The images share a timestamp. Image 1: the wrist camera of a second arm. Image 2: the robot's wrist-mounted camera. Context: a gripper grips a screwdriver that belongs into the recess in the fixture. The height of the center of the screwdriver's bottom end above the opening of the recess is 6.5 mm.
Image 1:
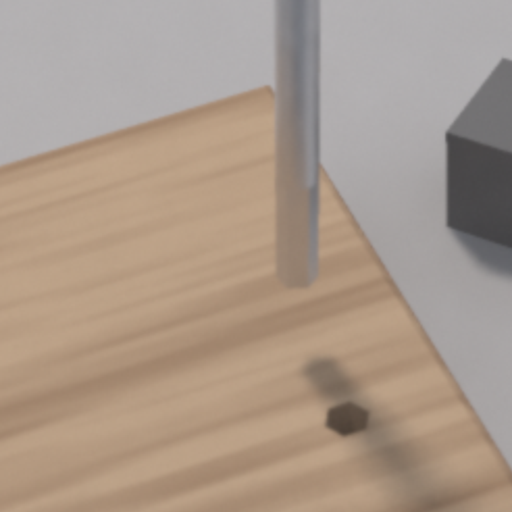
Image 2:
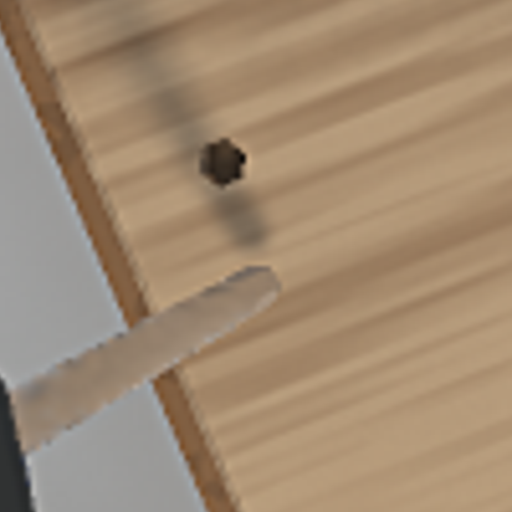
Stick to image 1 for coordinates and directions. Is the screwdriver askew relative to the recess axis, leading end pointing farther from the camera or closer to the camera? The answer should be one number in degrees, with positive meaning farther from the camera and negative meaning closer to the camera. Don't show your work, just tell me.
-3

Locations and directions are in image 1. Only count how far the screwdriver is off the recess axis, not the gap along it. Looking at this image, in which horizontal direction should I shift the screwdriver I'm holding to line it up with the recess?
To the right.

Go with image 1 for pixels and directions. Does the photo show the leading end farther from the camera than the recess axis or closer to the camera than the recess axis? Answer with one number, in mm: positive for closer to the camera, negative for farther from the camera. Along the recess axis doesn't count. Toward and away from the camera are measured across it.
-9

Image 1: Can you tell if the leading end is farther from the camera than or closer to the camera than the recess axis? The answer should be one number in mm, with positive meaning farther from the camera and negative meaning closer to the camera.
9

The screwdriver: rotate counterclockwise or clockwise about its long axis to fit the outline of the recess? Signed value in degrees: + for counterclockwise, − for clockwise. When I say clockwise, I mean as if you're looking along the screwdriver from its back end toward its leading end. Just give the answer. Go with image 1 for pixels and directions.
20

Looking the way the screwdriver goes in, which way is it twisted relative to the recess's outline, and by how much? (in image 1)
Clockwise, 20°

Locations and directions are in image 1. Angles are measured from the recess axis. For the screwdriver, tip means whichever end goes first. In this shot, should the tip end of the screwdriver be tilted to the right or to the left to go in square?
It should be tilted to the right.

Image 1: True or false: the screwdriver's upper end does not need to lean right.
true
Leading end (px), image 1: (297, 278)
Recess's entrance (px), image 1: (347, 418)
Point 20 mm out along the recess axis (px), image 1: (336, 227)
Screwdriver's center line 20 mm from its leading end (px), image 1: (297, 65)
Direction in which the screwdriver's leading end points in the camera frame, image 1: [0.02, 0.70, 0.72]
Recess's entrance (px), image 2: (222, 163)
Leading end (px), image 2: (260, 285)
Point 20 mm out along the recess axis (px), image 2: (179, 163)
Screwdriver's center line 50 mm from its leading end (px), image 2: (92, 380)
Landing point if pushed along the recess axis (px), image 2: (271, 281)
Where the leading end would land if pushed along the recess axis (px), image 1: (301, 337)

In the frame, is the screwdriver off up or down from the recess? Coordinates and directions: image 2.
down

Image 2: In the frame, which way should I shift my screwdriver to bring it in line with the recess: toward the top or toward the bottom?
top
